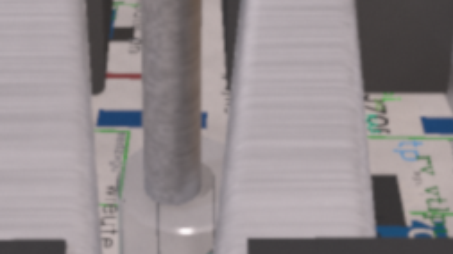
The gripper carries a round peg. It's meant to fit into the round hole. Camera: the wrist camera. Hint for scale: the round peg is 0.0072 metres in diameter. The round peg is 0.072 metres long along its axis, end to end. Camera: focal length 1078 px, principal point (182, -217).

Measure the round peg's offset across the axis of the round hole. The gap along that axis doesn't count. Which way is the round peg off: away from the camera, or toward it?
toward
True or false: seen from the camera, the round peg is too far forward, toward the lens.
True
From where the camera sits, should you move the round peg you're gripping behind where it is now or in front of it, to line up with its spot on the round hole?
Behind
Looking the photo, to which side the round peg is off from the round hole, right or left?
Left
